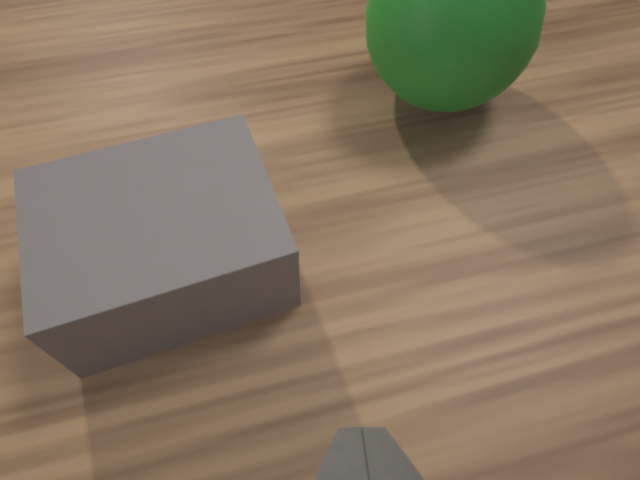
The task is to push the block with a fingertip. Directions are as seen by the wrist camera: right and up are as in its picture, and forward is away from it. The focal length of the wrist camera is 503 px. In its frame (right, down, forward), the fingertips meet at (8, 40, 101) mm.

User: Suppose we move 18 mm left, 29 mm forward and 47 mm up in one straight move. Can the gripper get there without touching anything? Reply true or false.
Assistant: false
